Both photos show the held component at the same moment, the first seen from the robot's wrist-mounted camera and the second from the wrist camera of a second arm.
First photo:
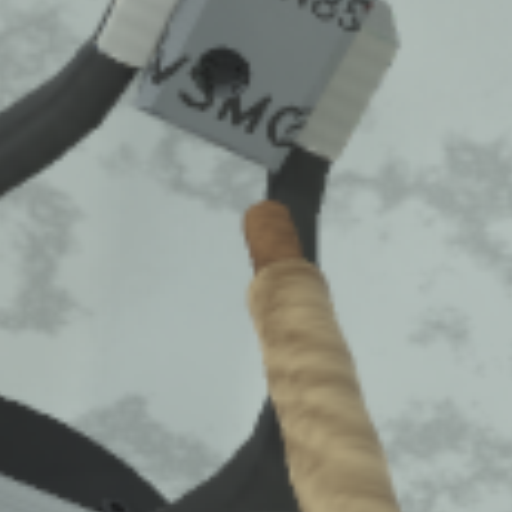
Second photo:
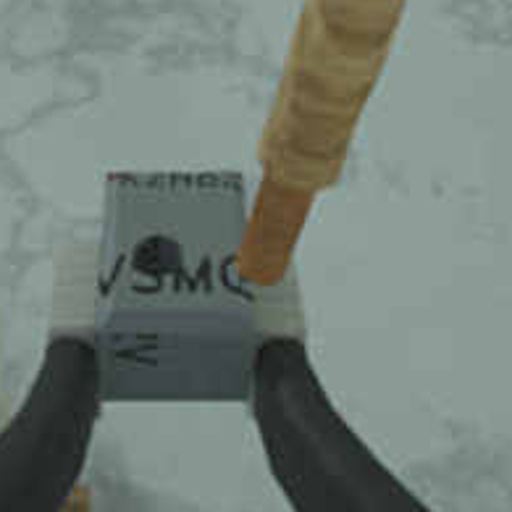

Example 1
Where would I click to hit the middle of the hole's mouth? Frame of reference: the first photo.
[222, 73]
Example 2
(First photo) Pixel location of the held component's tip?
[266, 221]
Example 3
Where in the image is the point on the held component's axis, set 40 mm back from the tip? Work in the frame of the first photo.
[334, 452]
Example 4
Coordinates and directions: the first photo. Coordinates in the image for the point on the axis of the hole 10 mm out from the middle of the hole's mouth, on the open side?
[213, 115]
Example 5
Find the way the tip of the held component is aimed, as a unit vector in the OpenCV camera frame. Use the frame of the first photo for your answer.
[-0.19, -0.52, 0.83]
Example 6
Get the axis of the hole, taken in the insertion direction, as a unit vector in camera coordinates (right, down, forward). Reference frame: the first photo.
[0.02, -0.54, 0.84]
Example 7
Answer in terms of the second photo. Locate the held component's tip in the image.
[259, 267]
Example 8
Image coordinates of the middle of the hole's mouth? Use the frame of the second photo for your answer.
[158, 255]
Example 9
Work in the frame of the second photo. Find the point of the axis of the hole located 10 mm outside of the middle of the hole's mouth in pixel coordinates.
[158, 198]
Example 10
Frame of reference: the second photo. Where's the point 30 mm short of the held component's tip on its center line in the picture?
[346, 25]
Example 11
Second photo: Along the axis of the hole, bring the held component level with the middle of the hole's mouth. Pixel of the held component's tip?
[253, 321]
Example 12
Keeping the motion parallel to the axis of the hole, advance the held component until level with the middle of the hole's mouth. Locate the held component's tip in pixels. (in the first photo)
[271, 177]
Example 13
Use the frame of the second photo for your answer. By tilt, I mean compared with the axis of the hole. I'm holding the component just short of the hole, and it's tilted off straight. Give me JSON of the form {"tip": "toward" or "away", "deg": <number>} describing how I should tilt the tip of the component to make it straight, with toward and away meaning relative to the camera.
{"tip": "away", "deg": 7.2}
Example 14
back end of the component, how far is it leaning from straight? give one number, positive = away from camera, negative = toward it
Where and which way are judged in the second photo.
+7.2°
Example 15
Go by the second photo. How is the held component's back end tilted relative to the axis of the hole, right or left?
right
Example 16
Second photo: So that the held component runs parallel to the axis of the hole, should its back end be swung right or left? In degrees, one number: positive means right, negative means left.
-10.3
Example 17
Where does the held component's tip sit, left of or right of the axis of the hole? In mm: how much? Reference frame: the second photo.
right, 11.2 mm
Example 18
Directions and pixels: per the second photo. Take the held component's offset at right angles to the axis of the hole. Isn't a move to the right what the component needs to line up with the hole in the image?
No
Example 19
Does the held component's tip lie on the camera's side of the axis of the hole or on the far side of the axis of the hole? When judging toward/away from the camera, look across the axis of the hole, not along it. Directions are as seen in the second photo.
camera's side
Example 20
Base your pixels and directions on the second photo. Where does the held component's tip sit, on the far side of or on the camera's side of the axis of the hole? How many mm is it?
camera's side, 8.2 mm
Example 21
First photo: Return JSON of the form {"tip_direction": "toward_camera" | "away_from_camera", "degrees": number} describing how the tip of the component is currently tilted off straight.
{"tip_direction": "away_from_camera", "degrees": 2.7}
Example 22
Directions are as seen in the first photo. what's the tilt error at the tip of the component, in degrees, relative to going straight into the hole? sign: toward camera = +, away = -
-2.7°
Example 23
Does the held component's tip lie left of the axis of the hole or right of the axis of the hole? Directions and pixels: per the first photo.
right
